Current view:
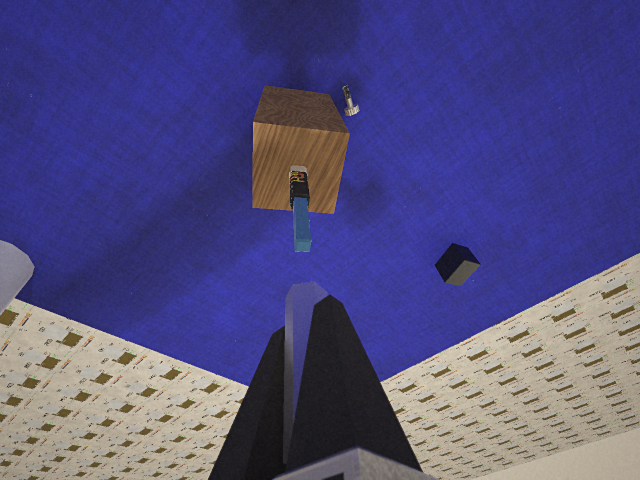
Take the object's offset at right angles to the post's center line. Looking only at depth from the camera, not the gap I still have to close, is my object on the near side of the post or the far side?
It's on the near side.
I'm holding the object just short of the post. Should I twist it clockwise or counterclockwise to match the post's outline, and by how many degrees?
Counterclockwise, 15 degrees.
